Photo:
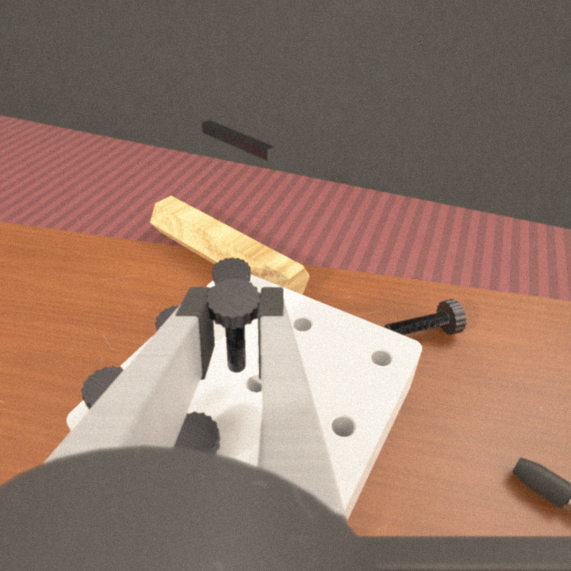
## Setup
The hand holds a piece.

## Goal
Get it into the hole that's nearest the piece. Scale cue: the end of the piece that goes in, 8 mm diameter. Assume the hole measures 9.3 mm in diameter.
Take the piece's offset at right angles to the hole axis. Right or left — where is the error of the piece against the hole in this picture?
Left
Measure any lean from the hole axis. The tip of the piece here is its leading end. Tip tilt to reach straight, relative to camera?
4° toward the camera.
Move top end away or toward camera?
away
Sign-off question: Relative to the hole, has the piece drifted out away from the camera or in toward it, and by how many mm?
Out away from the camera, 1 mm
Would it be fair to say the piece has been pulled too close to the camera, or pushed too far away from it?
pushed
